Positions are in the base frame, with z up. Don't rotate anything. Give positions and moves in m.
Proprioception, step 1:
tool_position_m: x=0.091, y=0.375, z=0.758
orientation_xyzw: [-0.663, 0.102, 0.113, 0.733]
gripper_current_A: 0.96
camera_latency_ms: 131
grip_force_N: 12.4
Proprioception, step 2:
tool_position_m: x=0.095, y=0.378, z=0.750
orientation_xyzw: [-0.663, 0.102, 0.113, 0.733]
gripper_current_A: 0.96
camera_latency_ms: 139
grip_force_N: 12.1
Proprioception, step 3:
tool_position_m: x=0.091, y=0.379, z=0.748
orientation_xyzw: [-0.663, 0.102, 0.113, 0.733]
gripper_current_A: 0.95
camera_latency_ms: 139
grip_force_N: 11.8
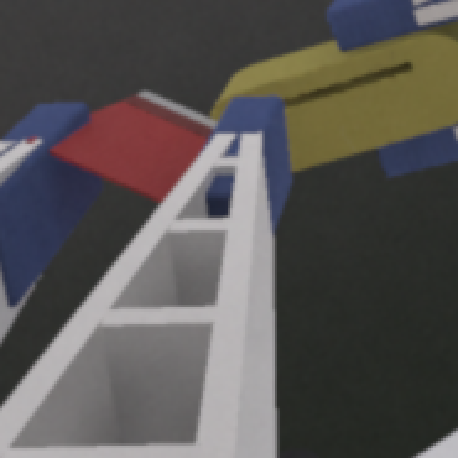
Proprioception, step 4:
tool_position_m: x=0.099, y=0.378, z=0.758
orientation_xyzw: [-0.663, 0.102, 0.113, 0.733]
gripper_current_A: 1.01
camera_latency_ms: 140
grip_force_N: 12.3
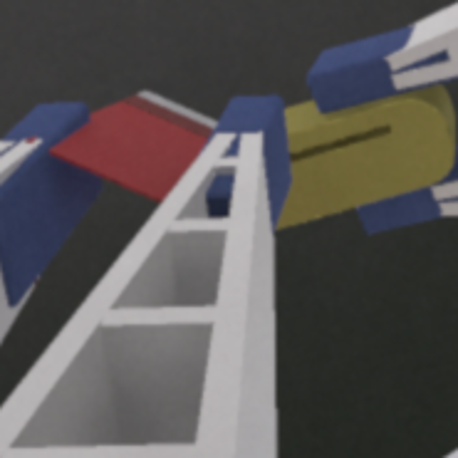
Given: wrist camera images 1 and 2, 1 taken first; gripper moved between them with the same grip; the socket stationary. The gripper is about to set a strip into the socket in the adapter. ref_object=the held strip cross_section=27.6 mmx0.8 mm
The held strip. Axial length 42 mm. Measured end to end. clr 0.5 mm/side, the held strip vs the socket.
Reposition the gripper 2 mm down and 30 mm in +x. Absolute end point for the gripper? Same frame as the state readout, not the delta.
x=0.129, y=0.378, z=0.756
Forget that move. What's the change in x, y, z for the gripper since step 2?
x=0.004, y=0.000, z=0.008
